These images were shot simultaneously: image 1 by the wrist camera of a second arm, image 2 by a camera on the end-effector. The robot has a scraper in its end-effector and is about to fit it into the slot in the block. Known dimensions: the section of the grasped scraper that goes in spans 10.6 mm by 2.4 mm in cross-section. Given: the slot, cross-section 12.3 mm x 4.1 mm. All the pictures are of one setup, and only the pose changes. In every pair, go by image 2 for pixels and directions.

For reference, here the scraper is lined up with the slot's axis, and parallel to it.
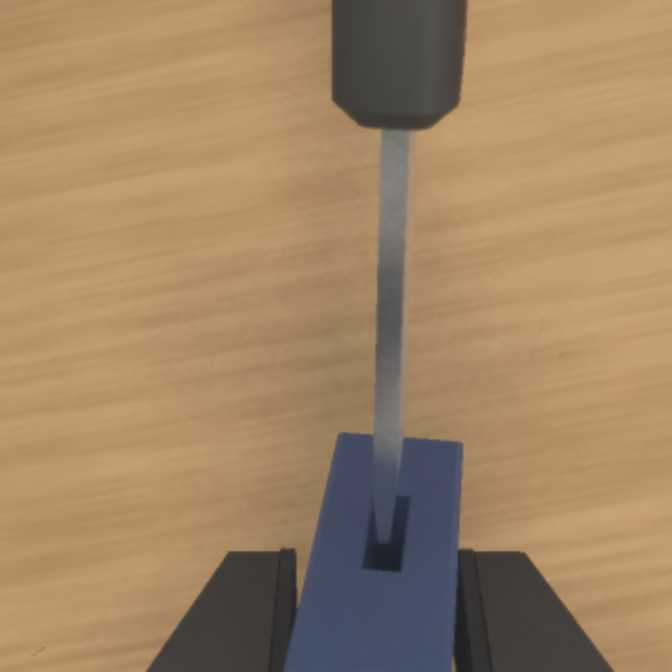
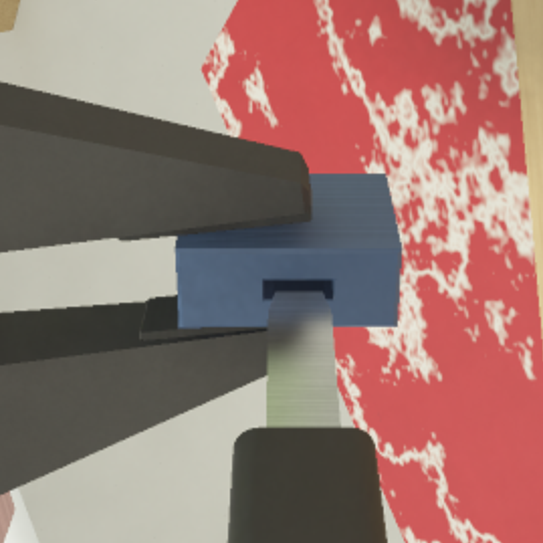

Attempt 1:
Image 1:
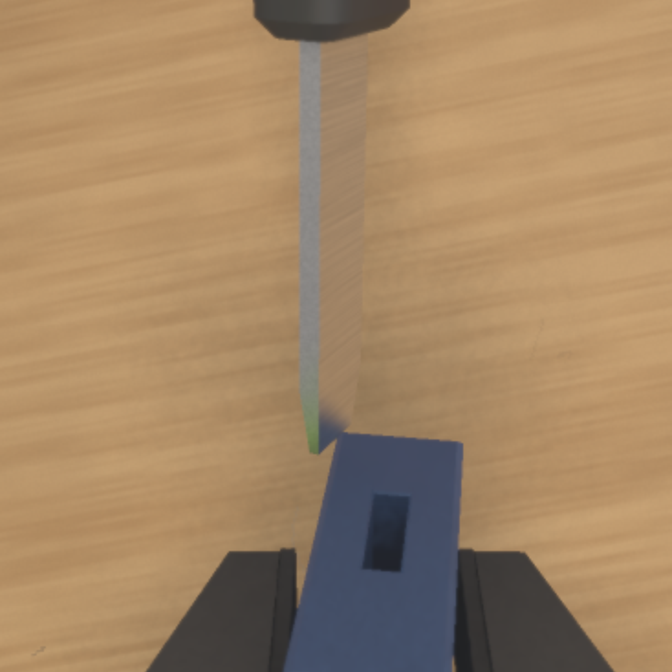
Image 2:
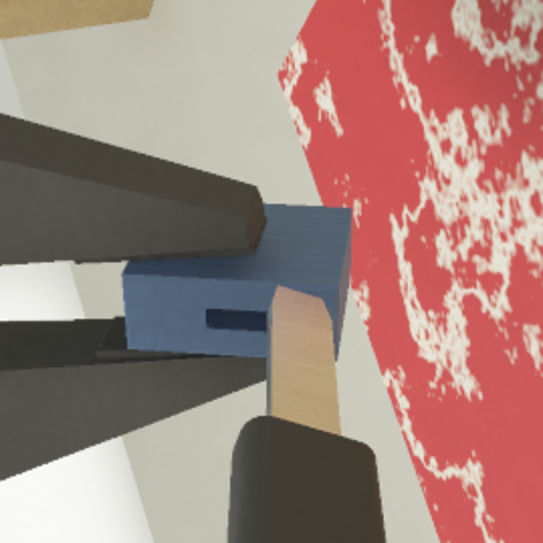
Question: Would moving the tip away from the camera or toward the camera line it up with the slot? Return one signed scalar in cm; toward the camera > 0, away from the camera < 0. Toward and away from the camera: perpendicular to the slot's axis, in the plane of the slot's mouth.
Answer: -1.02
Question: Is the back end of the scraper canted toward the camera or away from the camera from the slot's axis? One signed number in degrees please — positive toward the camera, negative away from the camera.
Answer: 2
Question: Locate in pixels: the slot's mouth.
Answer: [239, 321]
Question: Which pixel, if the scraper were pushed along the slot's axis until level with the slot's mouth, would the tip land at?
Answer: [300, 286]
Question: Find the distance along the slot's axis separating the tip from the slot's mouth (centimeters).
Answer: 0.33 cm

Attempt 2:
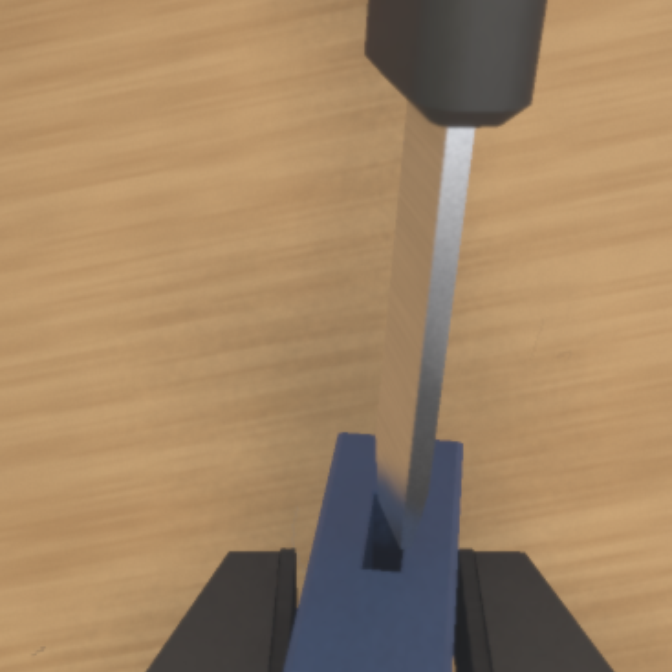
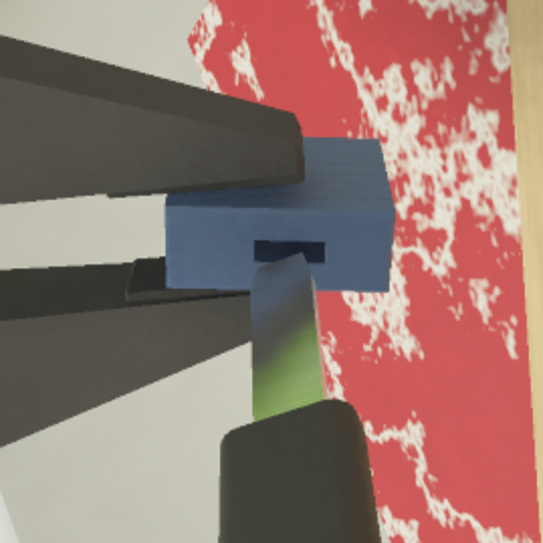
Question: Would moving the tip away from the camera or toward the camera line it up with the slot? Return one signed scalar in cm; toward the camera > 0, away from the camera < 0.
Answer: 0.08
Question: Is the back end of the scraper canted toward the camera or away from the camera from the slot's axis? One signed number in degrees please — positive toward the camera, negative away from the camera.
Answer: -3
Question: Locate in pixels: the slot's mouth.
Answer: [289, 252]
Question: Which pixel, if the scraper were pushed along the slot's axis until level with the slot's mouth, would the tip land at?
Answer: [281, 257]
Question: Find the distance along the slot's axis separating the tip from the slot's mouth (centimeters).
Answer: 0.22 cm

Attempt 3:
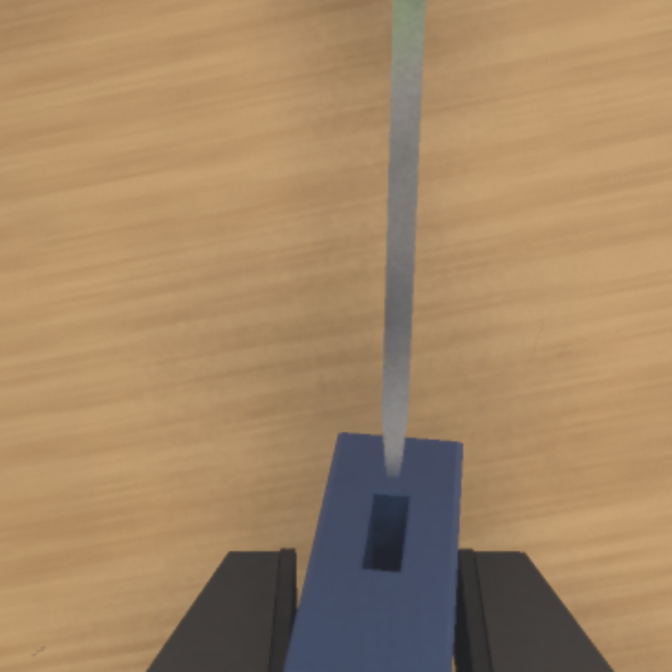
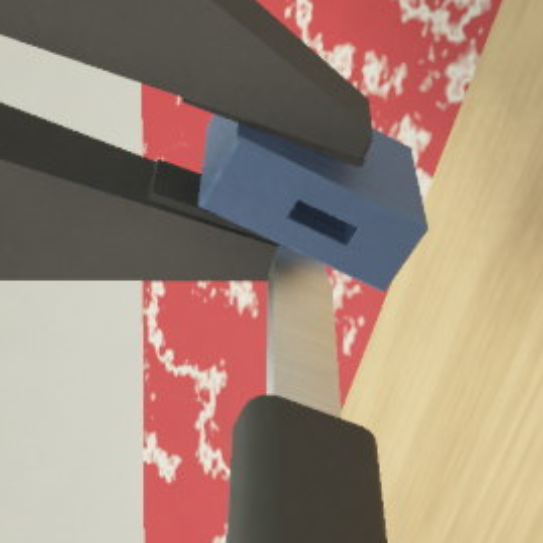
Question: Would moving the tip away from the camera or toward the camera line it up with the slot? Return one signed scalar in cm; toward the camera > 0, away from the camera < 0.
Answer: -0.17
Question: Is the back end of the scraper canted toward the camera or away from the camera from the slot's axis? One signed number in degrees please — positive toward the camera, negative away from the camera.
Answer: 0
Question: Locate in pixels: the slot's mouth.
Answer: [322, 223]
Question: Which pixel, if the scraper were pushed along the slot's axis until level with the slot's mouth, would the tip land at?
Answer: [298, 216]
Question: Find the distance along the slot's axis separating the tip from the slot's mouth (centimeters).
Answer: 1.41 cm

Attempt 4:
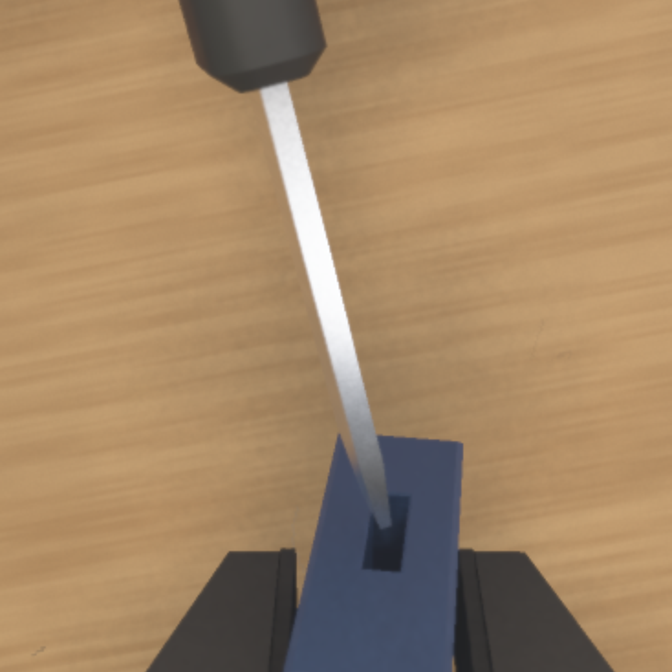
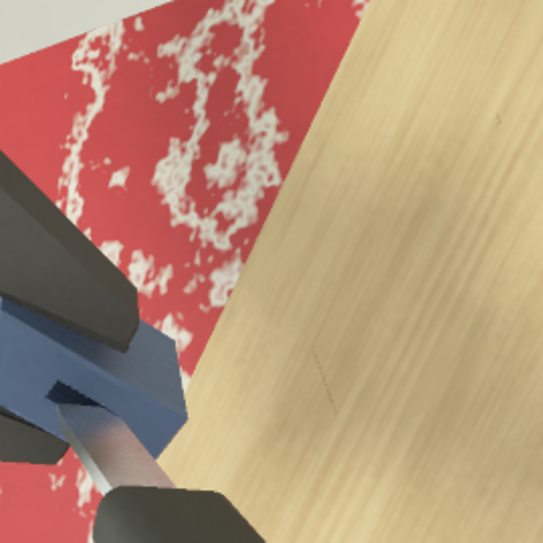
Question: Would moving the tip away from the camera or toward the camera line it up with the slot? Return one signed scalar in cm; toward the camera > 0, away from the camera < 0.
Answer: -0.16
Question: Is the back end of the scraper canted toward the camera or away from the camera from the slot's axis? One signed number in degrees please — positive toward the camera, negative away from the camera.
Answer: 9
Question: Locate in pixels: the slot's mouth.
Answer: [81, 406]
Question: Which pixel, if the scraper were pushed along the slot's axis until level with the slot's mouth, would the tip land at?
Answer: [79, 398]
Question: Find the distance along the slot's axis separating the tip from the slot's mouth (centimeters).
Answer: 0.37 cm
